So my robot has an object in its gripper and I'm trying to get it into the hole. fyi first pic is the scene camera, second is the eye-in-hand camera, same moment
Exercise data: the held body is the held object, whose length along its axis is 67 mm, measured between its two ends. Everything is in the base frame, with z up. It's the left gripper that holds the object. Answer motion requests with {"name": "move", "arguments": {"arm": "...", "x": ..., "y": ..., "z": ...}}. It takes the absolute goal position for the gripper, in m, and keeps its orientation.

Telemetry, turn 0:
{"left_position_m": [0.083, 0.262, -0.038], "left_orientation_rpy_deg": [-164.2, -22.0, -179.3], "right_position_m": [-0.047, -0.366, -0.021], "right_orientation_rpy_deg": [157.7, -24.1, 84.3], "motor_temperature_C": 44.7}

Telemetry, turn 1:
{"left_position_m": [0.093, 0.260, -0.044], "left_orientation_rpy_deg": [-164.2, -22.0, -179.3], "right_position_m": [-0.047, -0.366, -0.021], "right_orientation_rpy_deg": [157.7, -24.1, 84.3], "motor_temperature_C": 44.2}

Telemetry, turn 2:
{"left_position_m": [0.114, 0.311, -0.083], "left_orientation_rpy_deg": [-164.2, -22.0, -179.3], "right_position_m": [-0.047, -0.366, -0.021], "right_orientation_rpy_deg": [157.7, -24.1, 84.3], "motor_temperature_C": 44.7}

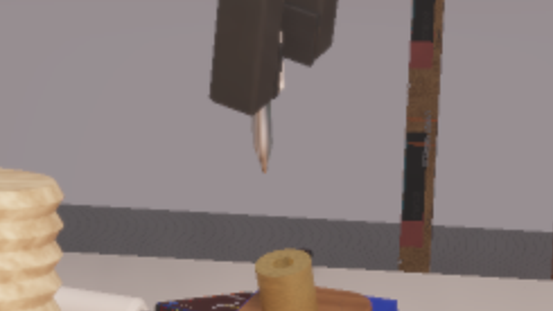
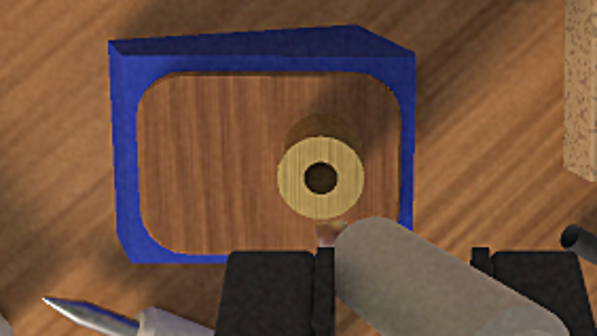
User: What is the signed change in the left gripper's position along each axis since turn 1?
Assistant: [0.021, 0.051, -0.039]

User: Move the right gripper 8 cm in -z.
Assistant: {"name": "move", "arguments": {"arm": "right", "x": -0.047, "y": -0.366, "z": -0.101}}
